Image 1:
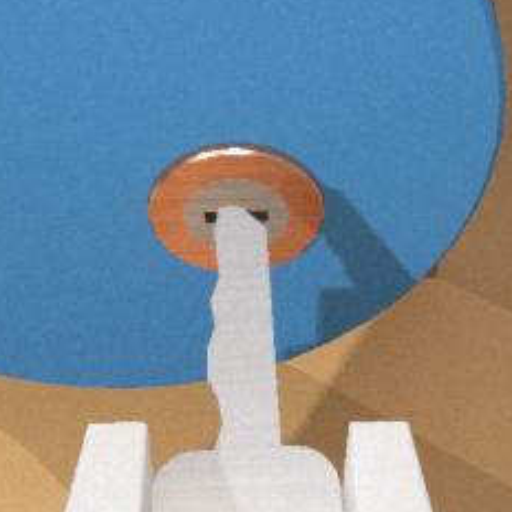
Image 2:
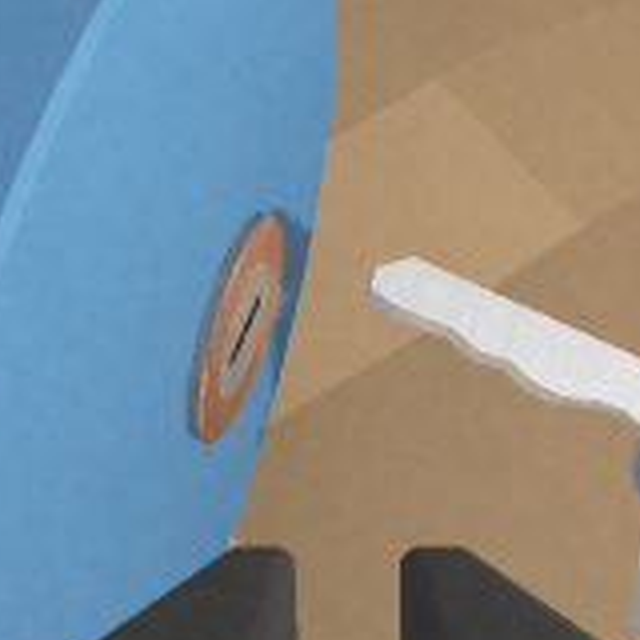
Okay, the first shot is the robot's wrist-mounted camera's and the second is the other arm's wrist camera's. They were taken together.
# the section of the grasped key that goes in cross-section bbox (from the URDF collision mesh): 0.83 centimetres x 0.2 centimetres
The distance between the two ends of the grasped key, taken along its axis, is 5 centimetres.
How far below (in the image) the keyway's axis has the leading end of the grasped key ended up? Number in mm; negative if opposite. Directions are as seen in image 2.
-7.9
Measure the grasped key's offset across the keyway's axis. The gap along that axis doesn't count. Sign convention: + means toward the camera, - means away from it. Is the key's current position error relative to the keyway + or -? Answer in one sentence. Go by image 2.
The error is +.
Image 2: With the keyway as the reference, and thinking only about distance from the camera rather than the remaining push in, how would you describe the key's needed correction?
Further from the camera
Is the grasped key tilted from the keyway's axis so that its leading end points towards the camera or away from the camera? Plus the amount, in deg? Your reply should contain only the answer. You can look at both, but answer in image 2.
Towards, 17.1°
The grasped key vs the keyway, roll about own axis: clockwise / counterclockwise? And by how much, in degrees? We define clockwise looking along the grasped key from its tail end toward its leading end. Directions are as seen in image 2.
Clockwise, 1.2°
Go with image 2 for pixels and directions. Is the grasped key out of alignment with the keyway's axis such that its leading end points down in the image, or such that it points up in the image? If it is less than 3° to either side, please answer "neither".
Up
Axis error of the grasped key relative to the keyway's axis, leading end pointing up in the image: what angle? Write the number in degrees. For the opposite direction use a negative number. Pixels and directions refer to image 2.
8.0
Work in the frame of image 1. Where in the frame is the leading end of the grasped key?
(229, 210)
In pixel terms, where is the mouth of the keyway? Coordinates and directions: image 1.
(236, 216)
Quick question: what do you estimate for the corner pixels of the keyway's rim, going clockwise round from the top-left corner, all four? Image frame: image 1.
(204, 211), (267, 210), (267, 221), (205, 222)
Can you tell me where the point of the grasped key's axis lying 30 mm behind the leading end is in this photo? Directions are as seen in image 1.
(243, 454)
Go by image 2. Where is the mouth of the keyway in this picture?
(244, 331)
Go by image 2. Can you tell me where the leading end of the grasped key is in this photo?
(370, 282)
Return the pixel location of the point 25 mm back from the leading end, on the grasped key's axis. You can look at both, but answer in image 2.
(606, 387)
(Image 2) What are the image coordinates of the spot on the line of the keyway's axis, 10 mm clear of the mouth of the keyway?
(337, 358)
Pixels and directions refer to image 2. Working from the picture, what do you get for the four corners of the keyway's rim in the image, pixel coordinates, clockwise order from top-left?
(258, 292), (259, 305), (230, 370), (229, 358)
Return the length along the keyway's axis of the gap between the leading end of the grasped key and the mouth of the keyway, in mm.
13.2 mm
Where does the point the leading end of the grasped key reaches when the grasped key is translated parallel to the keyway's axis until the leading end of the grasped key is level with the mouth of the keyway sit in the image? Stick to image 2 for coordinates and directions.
(239, 246)
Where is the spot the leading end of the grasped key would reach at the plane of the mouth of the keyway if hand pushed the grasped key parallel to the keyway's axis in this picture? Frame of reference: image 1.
(230, 134)
